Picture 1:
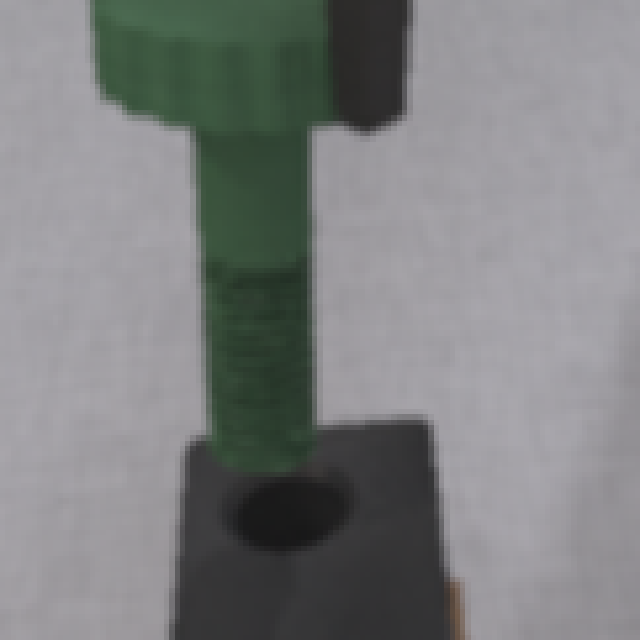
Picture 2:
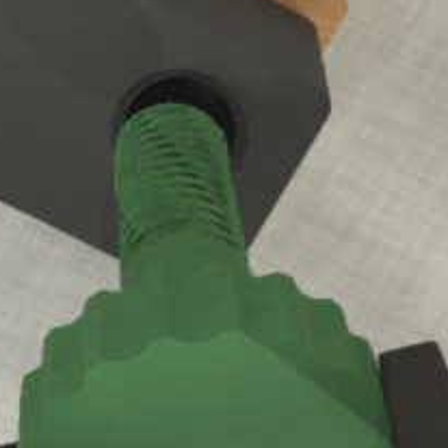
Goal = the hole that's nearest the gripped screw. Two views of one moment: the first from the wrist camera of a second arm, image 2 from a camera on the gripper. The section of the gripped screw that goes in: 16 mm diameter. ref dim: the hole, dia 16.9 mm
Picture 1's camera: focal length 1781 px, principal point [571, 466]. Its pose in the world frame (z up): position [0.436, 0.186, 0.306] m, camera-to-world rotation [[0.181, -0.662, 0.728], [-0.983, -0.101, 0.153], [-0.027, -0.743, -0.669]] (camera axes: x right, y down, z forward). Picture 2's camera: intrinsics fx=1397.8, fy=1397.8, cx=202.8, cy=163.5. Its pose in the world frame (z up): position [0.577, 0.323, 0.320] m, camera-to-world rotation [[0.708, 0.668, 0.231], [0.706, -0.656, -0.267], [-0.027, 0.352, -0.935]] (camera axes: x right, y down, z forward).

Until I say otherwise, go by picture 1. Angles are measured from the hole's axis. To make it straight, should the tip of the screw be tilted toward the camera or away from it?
The tip should be tilted 9° away from the camera.
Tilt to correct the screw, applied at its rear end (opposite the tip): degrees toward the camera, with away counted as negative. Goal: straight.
9°
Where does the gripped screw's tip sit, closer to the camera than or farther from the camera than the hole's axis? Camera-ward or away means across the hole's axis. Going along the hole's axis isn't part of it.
closer
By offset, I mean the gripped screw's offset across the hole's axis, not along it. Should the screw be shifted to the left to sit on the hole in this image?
No
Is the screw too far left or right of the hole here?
left
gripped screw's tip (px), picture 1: [264, 447]
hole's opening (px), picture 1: [288, 504]
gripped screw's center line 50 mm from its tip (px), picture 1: [251, 119]
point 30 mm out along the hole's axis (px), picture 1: [260, 348]
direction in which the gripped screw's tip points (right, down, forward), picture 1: [-0.06, 0.85, 0.52]
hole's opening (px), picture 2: [179, 134]
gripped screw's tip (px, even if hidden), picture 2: [170, 150]
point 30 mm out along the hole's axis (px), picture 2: [169, 212]
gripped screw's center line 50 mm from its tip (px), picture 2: [197, 380]
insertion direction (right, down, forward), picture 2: [0.03, -0.35, 0.94]
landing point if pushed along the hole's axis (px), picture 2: [174, 119]
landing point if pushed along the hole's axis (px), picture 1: [276, 513]
